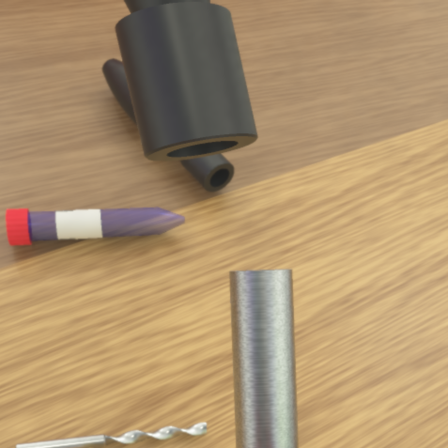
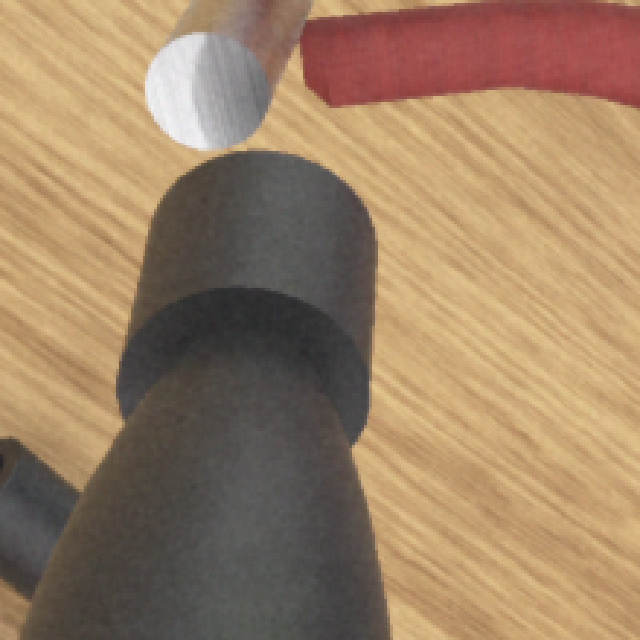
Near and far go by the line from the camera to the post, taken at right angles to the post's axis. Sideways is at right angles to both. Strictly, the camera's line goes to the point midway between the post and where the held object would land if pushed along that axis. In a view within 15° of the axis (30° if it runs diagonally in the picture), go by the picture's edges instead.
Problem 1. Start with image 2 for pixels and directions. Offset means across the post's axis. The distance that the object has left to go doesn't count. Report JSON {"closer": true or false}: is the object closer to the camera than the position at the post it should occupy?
{"closer": false}
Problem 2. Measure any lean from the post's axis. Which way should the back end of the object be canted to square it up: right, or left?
It should be canted left.
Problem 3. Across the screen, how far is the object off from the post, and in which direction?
8 mm to the right
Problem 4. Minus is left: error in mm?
8 mm
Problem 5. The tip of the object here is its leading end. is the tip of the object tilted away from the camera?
no
